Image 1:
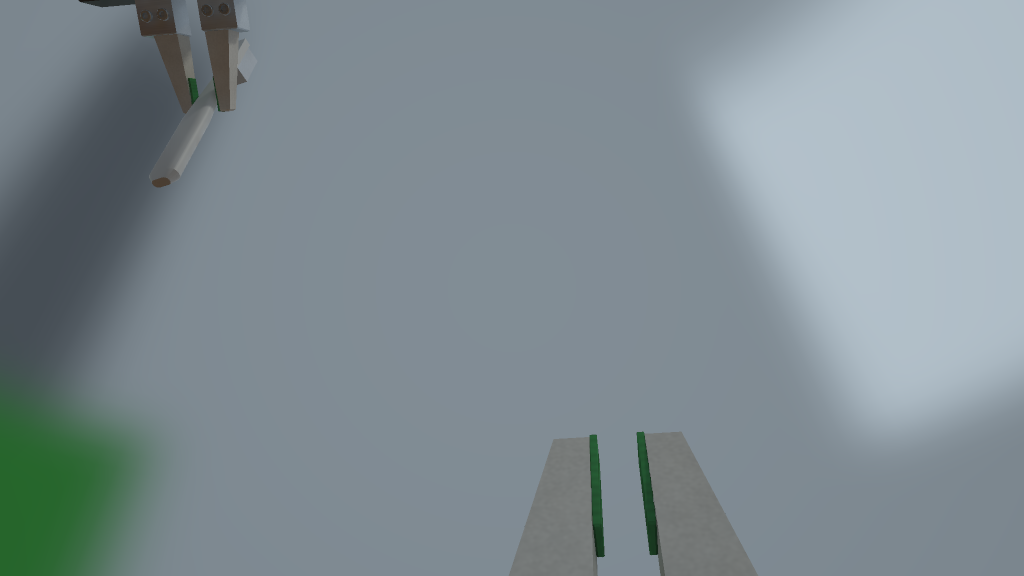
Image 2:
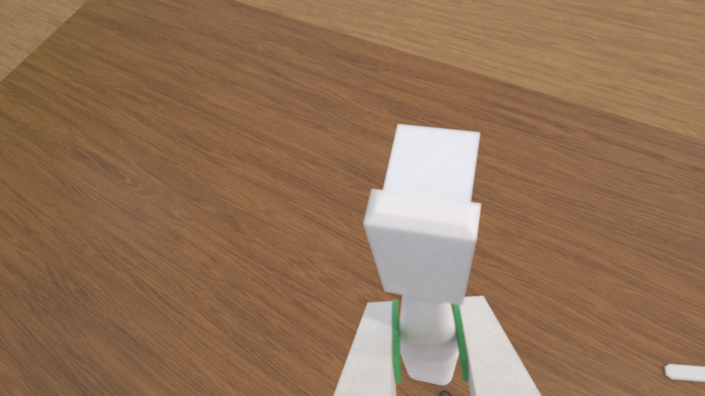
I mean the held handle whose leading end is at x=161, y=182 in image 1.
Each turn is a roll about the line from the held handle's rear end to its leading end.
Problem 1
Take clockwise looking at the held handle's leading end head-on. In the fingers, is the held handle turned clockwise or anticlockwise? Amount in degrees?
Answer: anticlockwise, 14 degrees
